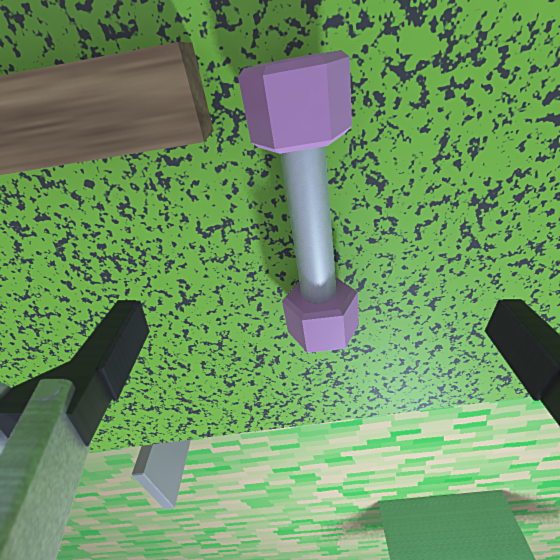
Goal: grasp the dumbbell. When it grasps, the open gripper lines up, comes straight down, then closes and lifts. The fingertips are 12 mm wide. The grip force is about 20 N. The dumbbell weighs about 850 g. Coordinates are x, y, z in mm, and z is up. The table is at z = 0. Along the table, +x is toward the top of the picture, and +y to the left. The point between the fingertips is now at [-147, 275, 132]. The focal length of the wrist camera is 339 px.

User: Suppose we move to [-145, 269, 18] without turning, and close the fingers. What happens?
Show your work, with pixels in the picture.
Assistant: Open fingertips: [221, 183] and [401, 182]
Their height above the table: 18 mm
Way in: clear.
The fingers overlap it by 17 mm from their tips.
Width at the pads: 25 mm
Once gripped, the pads press on it about 5° from head-on.
Weight: about 850 g
Center of mass: [311, 227], 25 mm horizontally from the middle of where it's gripped
That's more twist than the pads can resist.
Answer: It swings in the fingers, since they grip too far from its center of mass.
